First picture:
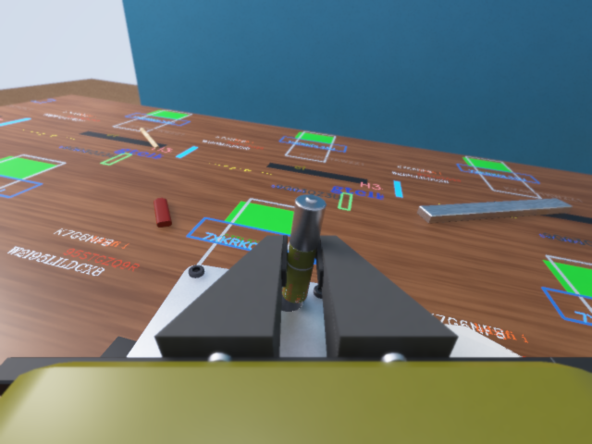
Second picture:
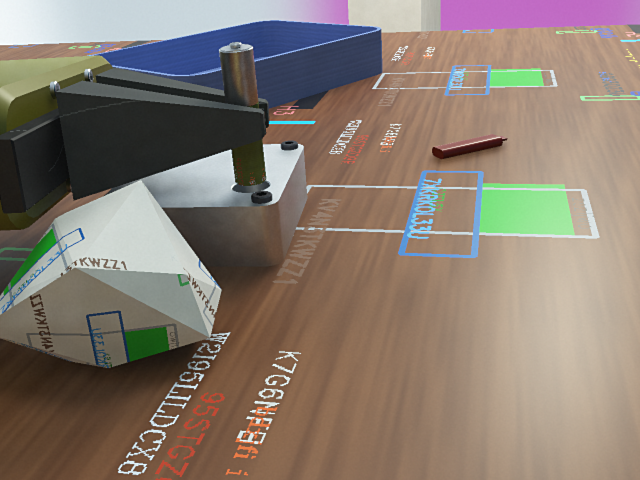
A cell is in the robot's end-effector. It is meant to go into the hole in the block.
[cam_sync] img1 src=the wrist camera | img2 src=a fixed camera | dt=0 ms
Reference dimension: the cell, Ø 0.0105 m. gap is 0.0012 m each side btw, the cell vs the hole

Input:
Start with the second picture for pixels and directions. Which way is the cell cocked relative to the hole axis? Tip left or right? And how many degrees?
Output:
0°
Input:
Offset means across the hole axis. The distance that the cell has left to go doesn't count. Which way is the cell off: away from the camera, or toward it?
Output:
toward
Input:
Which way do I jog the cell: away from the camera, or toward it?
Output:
away
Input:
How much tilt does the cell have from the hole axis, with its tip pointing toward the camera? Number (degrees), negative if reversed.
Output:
-2
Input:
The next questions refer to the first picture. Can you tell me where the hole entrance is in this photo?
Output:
(288,299)
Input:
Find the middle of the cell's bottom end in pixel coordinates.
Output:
(294,293)
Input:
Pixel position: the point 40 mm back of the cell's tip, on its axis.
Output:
(309,211)
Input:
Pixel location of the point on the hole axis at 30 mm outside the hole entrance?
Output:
(294,241)
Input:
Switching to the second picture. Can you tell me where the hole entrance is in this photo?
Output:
(250,185)
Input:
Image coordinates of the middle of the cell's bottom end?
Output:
(250,180)
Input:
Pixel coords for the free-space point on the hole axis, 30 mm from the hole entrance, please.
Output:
(241,98)
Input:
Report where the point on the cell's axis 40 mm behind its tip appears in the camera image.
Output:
(237,60)
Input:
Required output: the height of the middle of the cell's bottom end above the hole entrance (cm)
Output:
0.27 cm
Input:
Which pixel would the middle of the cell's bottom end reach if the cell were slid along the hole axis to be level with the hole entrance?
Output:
(251,188)
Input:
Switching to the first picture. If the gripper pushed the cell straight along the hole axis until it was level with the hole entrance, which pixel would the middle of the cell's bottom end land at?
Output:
(294,298)
